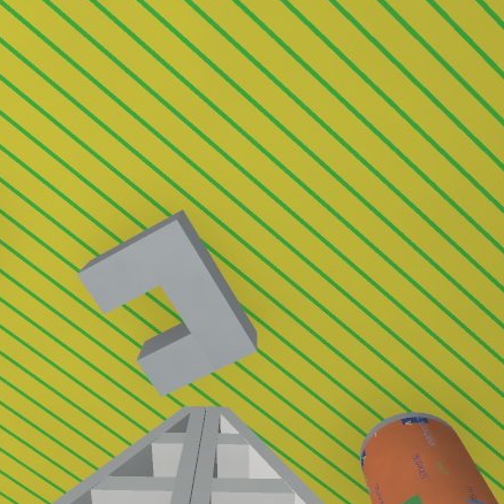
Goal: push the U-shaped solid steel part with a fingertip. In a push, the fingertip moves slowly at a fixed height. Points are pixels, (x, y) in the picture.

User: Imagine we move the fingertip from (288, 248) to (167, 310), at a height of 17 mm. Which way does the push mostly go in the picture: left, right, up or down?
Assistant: left

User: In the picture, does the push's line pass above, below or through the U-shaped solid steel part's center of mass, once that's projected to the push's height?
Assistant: Through it

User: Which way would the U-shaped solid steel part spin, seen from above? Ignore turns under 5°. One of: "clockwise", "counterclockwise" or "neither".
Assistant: neither
